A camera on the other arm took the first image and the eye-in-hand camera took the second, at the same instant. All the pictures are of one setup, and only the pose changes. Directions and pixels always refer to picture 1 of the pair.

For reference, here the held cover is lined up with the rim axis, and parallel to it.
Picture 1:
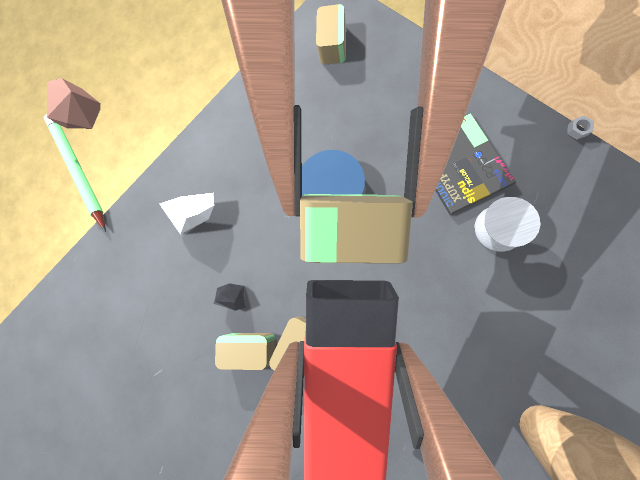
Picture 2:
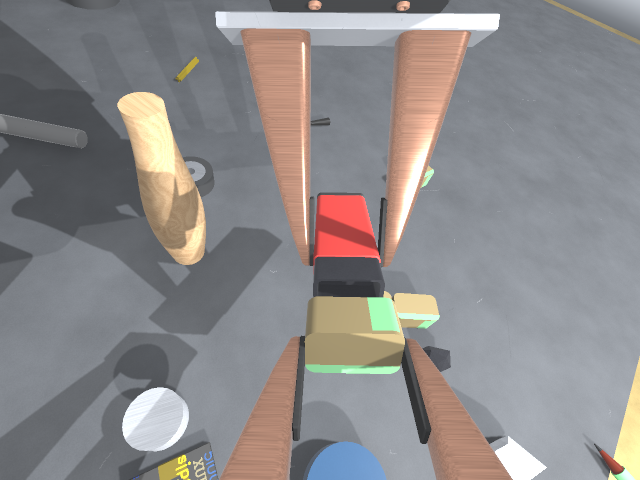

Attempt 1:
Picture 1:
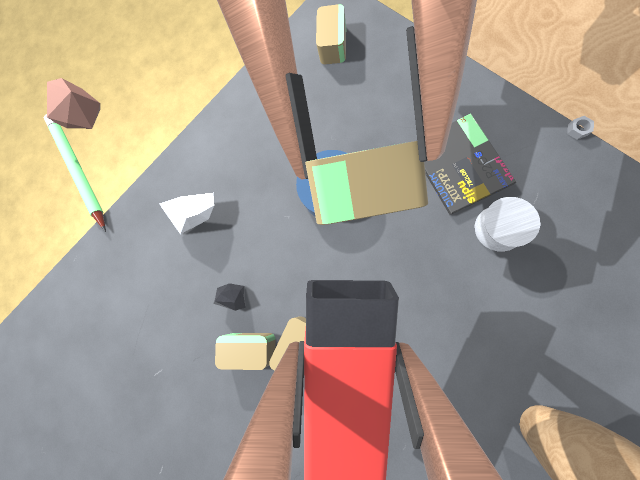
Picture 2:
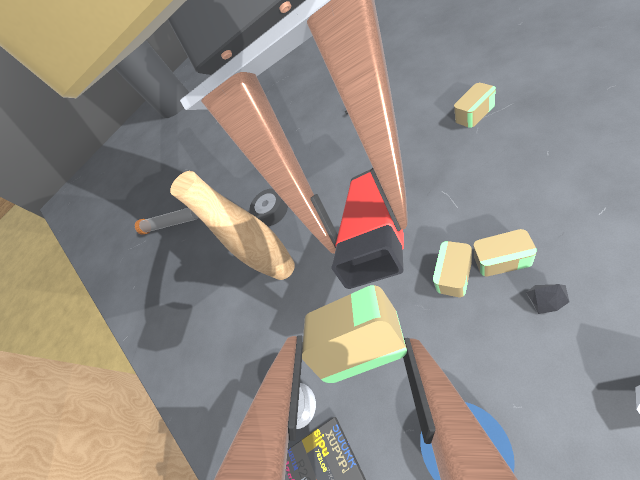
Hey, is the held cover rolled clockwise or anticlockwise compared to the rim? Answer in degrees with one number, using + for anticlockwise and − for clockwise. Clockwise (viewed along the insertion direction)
1

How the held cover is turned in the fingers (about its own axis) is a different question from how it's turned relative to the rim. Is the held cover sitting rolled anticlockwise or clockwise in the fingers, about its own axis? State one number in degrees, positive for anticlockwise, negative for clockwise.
32

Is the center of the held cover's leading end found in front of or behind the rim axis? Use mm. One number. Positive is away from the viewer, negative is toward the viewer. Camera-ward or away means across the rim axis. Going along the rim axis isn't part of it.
0

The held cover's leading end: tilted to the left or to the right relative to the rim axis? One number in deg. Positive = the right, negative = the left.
11

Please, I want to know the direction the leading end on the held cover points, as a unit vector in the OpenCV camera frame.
[0.18, 0.95, 0.25]

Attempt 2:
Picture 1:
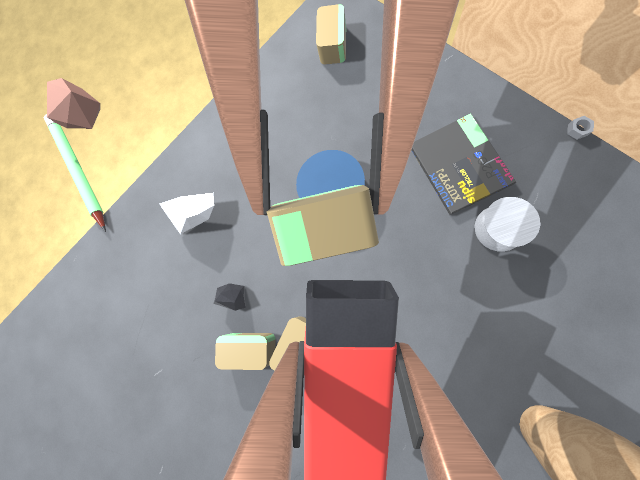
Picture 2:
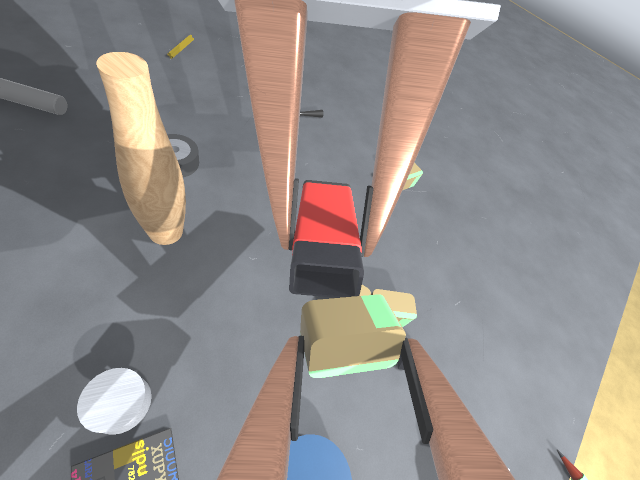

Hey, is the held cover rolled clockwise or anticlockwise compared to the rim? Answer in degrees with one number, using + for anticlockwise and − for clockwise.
1

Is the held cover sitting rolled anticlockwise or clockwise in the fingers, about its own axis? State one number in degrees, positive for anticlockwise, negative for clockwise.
-4

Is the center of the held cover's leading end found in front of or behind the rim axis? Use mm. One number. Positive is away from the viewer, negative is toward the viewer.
7

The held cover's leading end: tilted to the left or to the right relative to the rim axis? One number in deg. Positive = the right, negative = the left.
13

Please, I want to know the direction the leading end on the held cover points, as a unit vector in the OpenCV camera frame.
[0.22, 0.94, 0.25]

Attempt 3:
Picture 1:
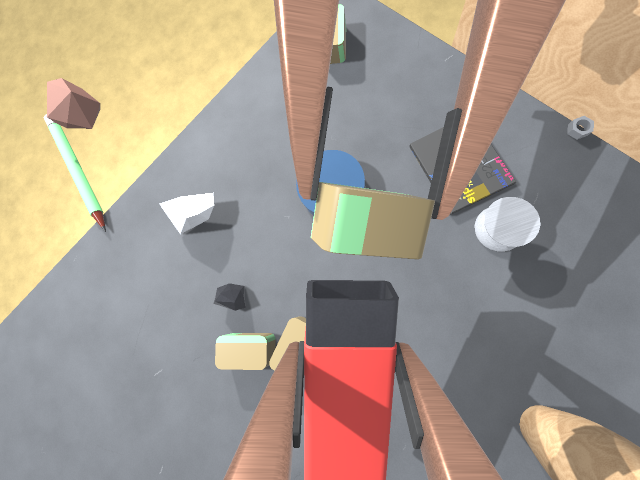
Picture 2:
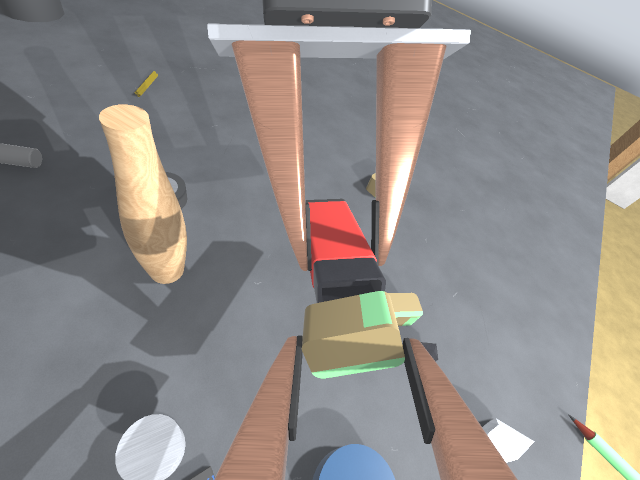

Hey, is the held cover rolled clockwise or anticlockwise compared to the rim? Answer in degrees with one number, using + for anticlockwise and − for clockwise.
16

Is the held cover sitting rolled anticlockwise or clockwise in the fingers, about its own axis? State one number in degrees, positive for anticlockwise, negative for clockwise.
16

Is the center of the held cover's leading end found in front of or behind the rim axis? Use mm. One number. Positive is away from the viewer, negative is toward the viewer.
-2

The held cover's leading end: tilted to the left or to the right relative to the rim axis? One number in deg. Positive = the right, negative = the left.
-8

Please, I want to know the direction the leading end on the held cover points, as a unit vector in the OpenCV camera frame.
[-0.15, 0.96, 0.22]

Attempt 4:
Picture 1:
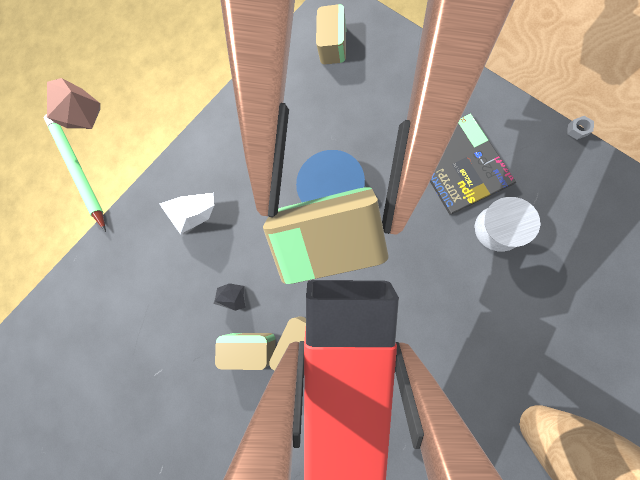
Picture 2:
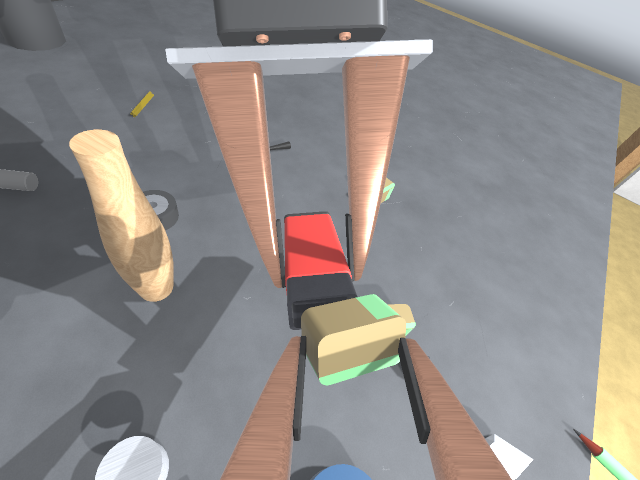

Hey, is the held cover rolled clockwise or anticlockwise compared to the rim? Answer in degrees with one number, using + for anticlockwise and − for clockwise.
-3

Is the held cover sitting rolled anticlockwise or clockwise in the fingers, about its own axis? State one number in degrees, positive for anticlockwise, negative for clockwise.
2

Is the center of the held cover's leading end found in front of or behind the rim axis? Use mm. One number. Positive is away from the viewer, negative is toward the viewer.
-4

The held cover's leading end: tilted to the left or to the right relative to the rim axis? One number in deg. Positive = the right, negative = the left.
15

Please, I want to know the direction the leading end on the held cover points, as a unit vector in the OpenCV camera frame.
[0.25, 0.89, 0.37]

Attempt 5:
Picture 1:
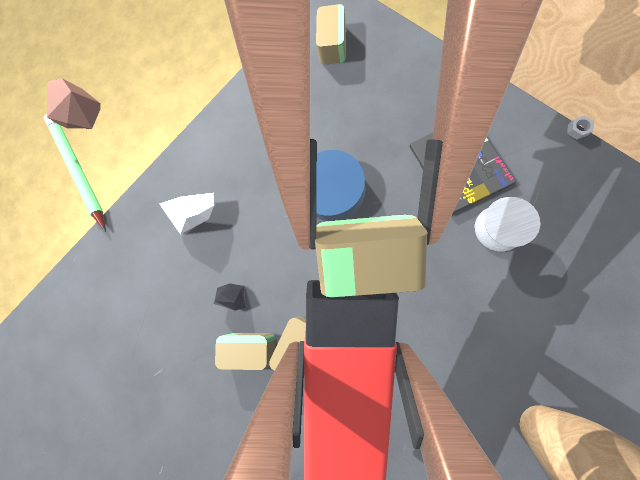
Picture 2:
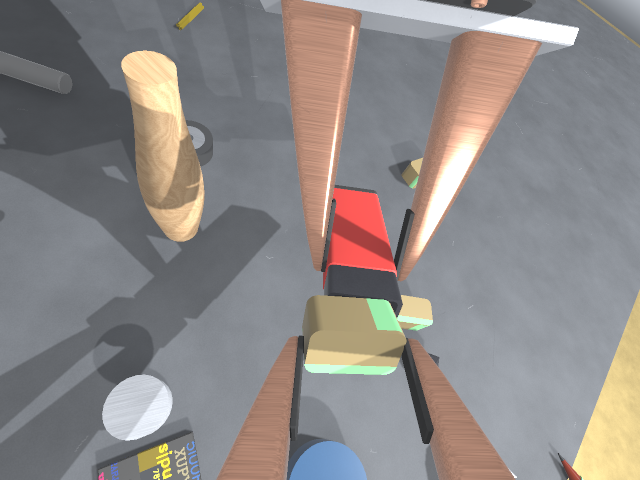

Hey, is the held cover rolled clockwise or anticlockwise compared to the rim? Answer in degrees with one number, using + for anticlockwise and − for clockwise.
-2

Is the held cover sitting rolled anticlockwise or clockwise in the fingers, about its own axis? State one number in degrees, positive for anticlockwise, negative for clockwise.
-9

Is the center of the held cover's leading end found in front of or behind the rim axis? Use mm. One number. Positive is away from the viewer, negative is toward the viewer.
2

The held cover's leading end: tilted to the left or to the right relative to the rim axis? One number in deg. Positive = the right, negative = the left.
5

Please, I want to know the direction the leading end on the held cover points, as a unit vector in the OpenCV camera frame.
[0.10, 0.92, 0.39]
